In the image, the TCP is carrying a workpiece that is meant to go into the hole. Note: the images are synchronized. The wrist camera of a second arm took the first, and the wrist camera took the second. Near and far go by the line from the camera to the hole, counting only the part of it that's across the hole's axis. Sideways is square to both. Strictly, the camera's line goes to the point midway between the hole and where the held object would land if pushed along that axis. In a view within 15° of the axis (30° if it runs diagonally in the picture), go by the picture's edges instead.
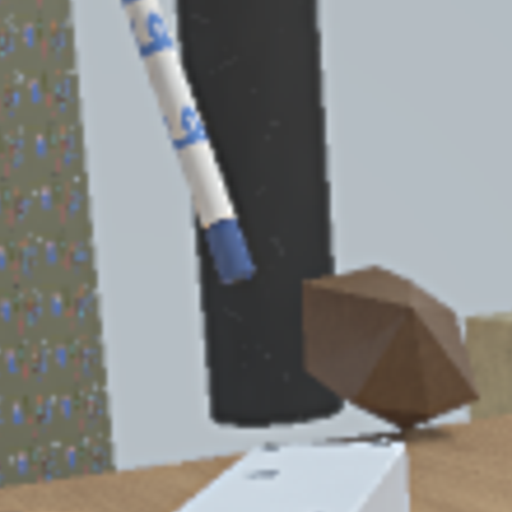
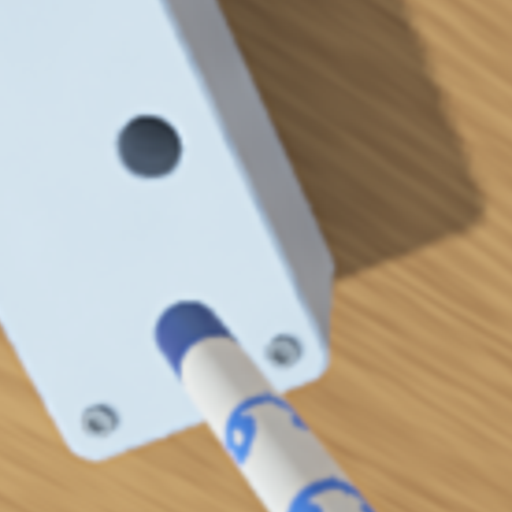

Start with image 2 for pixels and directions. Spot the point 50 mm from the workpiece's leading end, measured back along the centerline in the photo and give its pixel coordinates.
[316, 504]
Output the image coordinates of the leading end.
[186, 330]
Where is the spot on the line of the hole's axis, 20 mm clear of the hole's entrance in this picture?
[134, 196]
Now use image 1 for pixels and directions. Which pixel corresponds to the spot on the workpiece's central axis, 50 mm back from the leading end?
[163, 68]
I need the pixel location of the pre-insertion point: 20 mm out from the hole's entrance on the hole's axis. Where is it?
[252, 385]
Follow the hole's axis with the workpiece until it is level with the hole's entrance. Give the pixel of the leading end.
[253, 466]
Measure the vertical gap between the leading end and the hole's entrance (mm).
43 mm
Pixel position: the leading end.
[239, 279]
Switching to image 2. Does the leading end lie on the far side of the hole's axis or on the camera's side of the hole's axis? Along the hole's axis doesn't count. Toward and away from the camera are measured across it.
Far side
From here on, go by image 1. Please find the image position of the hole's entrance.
[259, 474]
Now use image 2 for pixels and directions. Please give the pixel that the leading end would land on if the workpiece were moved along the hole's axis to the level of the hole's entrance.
[211, 209]
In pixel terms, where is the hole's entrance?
[150, 147]
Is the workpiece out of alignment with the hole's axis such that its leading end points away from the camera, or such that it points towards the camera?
Away
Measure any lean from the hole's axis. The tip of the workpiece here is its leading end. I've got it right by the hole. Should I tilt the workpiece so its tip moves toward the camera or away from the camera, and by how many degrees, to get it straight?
Tip toward the camera, 7°
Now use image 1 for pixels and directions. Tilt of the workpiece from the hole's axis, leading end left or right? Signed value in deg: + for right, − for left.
15
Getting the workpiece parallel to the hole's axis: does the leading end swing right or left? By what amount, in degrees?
Left, 15°
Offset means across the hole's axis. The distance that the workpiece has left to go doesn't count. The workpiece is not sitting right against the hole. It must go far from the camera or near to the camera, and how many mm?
Near to the camera, by 10 mm.
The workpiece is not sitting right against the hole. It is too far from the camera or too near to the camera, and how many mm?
Too far from the camera, by 10 mm.
